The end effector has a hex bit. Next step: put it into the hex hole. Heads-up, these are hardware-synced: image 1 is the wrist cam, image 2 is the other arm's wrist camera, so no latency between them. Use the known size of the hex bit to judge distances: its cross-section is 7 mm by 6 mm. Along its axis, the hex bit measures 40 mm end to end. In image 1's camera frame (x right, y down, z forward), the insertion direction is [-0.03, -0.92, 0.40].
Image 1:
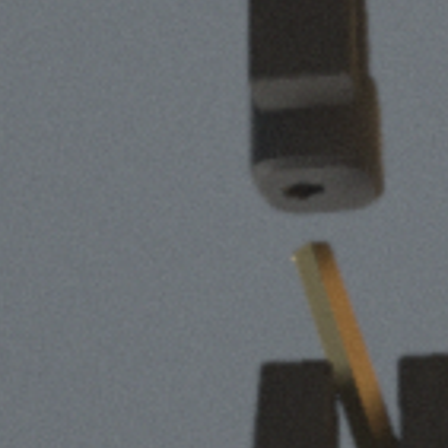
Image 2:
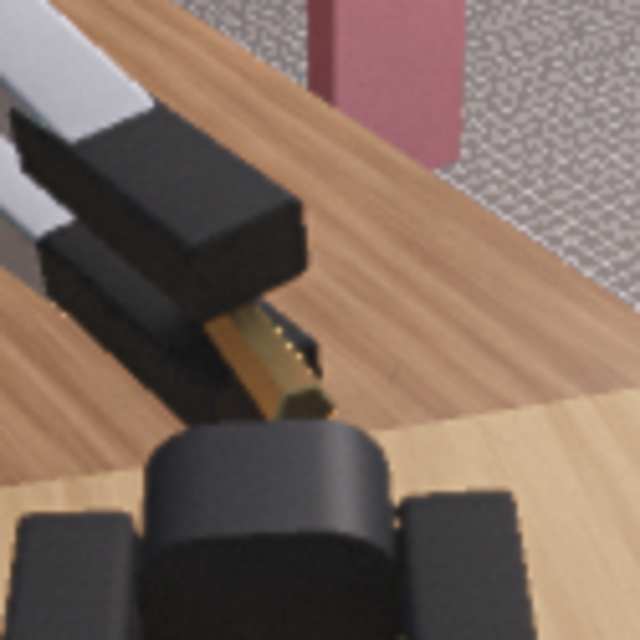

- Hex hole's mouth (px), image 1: (305, 191)
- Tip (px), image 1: (311, 251)
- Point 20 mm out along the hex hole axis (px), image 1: (308, 315)
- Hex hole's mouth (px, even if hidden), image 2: (261, 474)
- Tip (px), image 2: (305, 414)
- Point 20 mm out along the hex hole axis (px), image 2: (260, 343)
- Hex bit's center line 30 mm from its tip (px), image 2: (230, 314)
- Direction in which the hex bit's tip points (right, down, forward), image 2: [0.24, 0.24, -0.94]
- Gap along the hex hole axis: 9 mm
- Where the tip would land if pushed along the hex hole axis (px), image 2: (307, 474)
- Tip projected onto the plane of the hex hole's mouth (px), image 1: (310, 200)

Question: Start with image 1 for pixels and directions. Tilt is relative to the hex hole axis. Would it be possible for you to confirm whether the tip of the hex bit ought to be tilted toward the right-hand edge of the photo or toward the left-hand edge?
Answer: It ought to be tilted toward the right-hand edge.

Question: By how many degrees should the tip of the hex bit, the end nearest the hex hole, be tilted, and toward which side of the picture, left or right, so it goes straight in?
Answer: 13.7° to the right

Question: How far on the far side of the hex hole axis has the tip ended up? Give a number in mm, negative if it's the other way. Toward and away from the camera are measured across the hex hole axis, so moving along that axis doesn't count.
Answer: +4

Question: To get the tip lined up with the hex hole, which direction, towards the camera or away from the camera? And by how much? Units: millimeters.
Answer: Towards, 4 mm

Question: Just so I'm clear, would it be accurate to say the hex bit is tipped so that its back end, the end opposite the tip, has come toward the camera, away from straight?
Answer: Yes

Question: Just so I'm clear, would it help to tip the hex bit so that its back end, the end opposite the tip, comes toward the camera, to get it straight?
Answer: No

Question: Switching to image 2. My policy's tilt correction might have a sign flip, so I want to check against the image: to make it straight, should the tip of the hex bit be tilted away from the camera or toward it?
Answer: The tip should be tilted away from the camera.

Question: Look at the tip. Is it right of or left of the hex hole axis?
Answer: Right

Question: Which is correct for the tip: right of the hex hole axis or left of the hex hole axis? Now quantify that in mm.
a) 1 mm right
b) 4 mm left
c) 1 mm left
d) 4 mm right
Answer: d
